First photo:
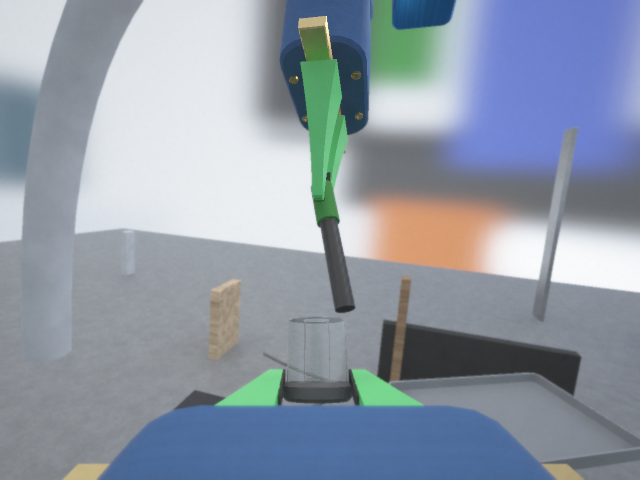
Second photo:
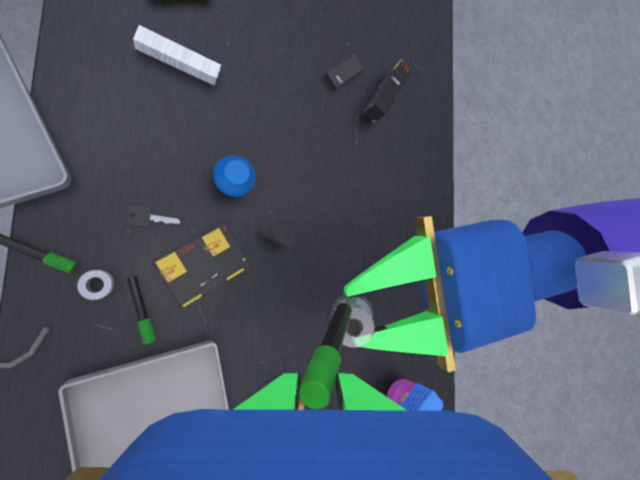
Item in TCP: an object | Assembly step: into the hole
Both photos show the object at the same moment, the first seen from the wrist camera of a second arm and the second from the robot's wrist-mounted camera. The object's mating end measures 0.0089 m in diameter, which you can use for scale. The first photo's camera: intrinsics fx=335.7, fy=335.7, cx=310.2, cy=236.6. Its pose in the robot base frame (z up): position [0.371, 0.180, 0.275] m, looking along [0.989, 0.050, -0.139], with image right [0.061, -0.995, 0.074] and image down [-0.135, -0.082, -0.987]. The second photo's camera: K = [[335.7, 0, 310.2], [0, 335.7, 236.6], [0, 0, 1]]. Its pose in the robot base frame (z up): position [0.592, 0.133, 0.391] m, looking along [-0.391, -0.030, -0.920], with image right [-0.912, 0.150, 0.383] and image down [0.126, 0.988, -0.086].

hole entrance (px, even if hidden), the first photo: (316, 320)
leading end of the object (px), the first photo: (345, 309)
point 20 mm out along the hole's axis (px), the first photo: (316, 272)
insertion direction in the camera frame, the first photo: [0.00, 0.93, -0.36]
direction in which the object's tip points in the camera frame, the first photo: [0.13, 0.84, -0.53]
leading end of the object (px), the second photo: (344, 310)
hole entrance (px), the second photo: (353, 327)
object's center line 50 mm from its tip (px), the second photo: (324, 364)
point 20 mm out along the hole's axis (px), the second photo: (354, 341)
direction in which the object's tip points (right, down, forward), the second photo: [0.25, -0.24, 0.94]
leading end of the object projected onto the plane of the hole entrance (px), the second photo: (343, 307)
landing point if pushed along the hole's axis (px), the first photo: (345, 321)

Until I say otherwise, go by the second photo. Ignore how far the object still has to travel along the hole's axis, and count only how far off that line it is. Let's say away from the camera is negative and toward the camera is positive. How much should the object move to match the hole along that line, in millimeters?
-11.7 mm

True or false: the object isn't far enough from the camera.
True

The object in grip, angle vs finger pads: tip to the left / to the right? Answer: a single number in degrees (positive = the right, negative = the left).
14

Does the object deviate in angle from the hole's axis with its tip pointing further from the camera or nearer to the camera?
nearer

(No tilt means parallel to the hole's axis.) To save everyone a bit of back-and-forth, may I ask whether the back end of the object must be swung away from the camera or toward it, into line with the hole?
Toward

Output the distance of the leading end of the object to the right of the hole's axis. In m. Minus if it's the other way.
-0.0047

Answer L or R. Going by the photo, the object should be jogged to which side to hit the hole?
R

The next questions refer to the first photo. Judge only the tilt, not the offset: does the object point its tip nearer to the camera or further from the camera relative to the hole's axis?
nearer

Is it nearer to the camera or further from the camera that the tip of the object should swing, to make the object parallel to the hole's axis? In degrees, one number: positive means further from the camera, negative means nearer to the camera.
10
